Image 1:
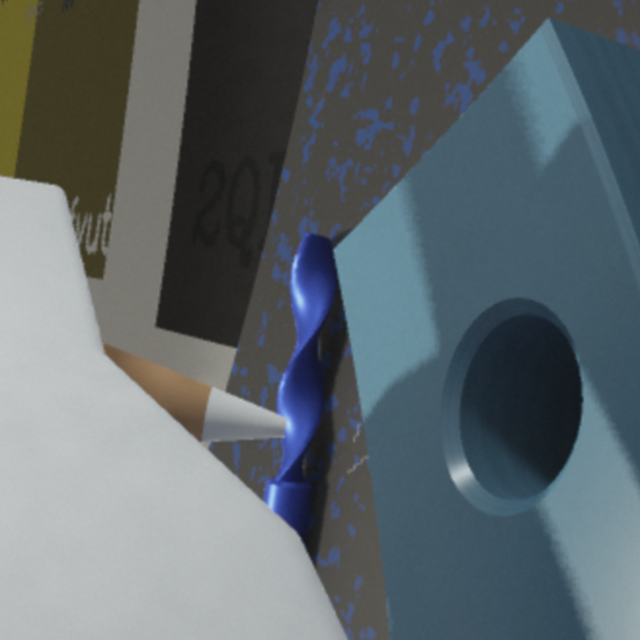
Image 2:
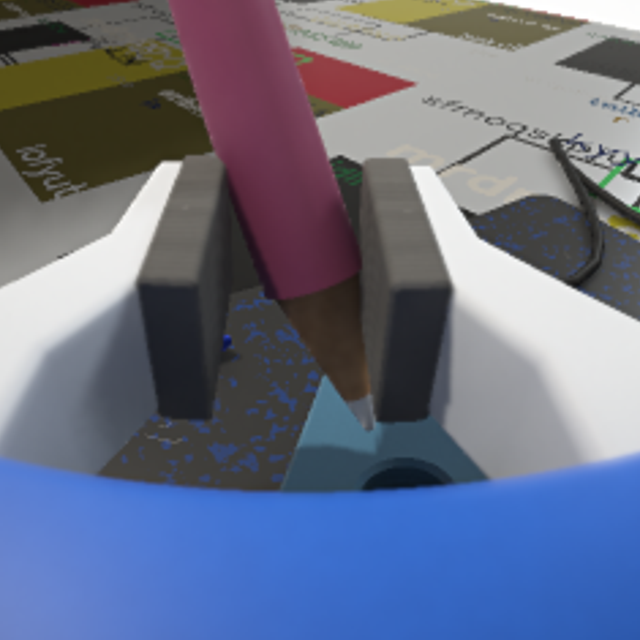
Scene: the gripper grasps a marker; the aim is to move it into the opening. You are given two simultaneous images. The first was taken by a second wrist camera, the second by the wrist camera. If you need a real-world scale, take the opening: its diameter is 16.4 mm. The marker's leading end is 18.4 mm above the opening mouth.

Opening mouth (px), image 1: (506, 406)
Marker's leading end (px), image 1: (286, 427)
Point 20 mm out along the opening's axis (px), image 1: (319, 391)
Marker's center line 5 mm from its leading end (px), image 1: (228, 418)
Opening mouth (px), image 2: (405, 496)
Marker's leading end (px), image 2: (370, 428)
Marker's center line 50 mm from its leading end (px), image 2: (266, 139)
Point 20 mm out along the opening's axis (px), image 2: (421, 431)
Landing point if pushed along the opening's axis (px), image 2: (361, 488)
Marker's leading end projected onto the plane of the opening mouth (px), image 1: (451, 438)
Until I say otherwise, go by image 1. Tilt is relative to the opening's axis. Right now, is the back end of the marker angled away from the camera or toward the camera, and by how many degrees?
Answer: Away from the camera, 31 degrees
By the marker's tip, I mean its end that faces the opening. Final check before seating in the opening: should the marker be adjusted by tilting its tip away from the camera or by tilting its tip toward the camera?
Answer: It should be adjusted by tilting its tip 31° away from the camera.
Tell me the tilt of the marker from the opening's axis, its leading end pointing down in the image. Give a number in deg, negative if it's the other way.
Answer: 4
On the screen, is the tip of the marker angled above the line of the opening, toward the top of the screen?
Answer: No
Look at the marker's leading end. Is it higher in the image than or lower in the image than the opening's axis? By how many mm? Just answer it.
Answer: Lower, 3.1 mm
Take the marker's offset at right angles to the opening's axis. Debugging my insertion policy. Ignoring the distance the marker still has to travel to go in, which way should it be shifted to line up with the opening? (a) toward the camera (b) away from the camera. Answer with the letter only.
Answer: a
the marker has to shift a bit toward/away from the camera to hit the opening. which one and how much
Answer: toward, 7.4 mm
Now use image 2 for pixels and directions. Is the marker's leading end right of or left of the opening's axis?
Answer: Left
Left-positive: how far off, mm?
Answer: 8.0 mm
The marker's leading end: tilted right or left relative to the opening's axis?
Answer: Right
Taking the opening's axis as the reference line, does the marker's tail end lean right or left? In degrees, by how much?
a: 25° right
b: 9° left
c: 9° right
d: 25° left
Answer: d
